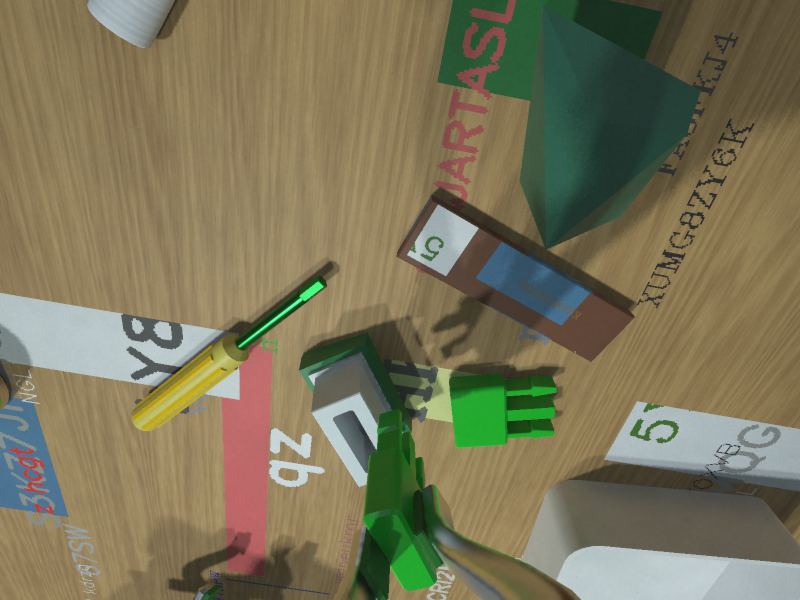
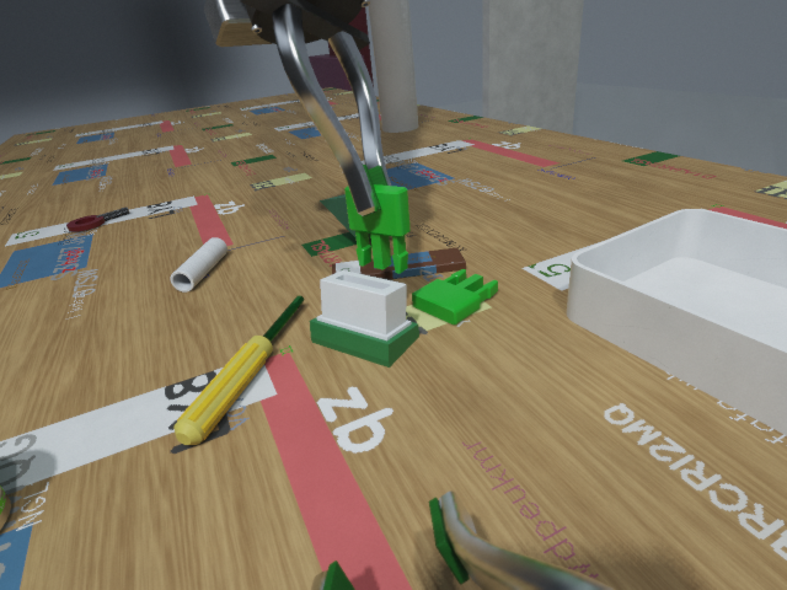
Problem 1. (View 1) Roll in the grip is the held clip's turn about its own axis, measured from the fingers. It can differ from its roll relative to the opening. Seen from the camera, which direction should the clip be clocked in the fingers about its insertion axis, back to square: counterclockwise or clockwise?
counterclockwise

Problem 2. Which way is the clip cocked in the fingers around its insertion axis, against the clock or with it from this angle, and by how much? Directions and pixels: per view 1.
With the clock, 10°

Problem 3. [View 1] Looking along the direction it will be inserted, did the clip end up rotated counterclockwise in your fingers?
No

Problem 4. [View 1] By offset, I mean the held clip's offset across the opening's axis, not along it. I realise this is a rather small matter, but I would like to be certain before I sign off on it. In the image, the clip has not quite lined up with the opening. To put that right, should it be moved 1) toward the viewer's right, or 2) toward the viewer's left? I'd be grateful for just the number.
2

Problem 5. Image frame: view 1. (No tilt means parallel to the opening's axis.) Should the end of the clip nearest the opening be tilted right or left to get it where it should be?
left

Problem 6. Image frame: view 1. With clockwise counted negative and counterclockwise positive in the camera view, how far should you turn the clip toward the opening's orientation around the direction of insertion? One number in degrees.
+2°

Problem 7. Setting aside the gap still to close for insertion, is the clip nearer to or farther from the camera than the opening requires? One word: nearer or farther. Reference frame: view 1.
nearer

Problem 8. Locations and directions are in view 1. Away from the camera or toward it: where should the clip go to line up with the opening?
Away from it

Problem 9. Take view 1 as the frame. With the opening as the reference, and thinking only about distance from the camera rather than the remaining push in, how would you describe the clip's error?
Closer to the camera than the target
